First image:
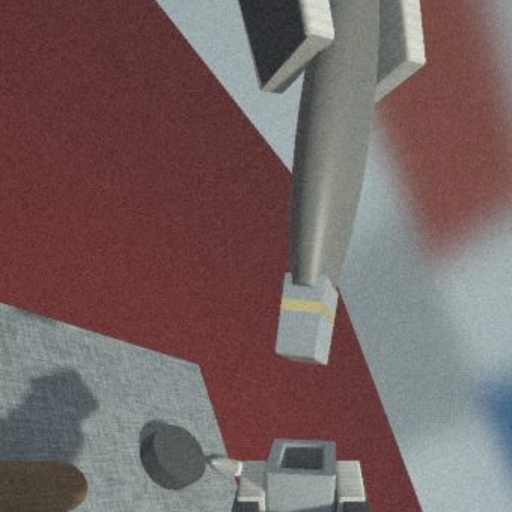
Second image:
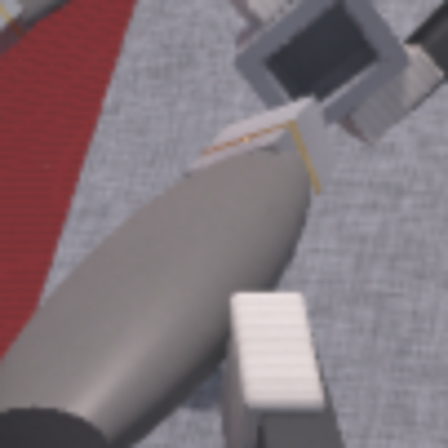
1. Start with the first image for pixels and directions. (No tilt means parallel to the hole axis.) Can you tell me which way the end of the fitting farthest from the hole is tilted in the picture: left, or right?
Right
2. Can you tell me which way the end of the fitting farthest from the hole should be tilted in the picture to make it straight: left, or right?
Left
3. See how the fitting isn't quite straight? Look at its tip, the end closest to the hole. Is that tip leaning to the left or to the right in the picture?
Left
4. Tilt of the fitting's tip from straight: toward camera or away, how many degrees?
Toward, 18°
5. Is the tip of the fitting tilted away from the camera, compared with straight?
No
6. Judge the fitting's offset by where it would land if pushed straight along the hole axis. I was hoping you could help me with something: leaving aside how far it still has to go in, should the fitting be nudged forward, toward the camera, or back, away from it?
forward
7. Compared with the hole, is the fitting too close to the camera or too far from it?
Too far
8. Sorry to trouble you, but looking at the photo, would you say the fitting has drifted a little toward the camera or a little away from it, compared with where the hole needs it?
away
